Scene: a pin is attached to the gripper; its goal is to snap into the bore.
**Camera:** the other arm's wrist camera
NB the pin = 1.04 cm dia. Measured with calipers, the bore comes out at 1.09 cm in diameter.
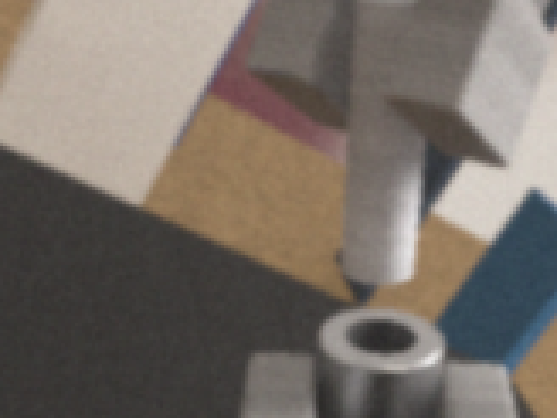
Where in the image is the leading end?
(376, 269)
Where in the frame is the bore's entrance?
(381, 336)
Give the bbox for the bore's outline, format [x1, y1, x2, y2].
[345, 318, 417, 354]
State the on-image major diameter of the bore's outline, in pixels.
73
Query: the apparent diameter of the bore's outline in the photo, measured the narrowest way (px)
35
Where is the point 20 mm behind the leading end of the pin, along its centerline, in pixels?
(386, 133)
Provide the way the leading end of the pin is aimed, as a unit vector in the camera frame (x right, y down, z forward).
[-0.04, 0.89, 0.46]
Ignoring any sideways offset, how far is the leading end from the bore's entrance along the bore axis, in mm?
11.0 mm
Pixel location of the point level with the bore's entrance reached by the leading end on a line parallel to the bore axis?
(371, 335)
